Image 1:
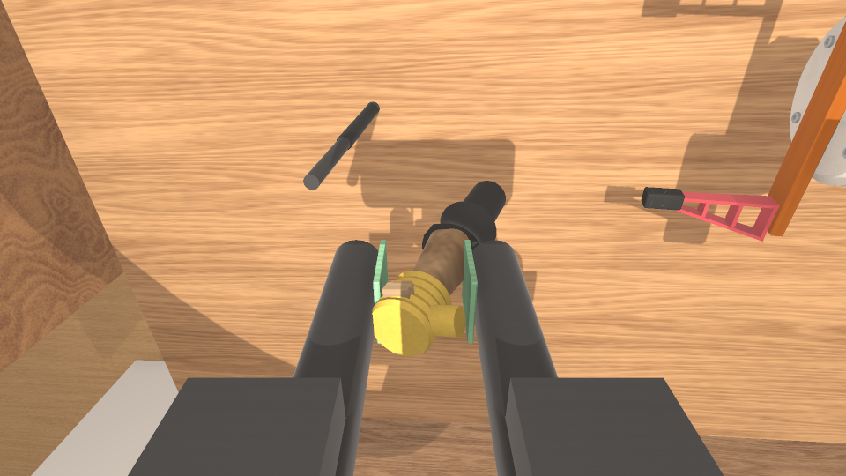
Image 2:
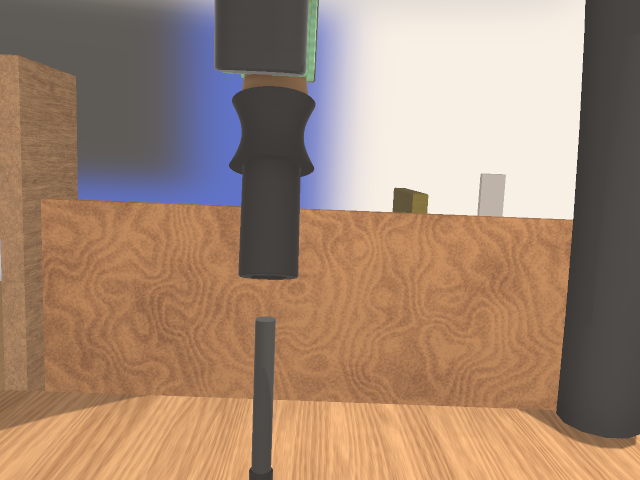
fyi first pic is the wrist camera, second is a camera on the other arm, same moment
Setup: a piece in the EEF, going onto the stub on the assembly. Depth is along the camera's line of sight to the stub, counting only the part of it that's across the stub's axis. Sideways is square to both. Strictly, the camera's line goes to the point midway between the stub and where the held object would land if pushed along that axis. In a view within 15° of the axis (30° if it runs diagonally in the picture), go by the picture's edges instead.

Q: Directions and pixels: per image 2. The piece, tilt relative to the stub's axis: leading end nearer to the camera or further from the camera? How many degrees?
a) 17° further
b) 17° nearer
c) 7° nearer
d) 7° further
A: b

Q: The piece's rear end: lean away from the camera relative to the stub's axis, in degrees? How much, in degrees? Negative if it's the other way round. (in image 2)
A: 17

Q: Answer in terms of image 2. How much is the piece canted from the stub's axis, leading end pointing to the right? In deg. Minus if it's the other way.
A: 0

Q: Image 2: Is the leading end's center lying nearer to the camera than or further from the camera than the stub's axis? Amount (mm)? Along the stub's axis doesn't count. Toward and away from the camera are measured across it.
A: 72 mm nearer

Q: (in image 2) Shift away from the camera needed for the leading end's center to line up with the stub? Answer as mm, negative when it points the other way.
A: 72
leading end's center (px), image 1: [488, 197]
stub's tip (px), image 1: [311, 182]
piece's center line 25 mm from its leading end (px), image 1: [465, 232]
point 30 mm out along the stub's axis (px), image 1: [284, 214]
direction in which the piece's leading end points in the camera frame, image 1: [0.38, -0.49, 0.78]
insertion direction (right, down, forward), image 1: [0.10, -0.50, 0.86]
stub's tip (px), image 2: [265, 319]
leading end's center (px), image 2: [268, 277]
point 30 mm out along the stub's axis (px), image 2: [268, 229]
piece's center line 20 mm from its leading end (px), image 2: [271, 179]
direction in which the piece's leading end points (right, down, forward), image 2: [-0.02, 0.99, -0.16]
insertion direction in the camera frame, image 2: [-0.04, 0.99, 0.13]
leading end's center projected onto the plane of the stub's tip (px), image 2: [264, 414]
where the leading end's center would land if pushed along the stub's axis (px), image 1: [486, 166]
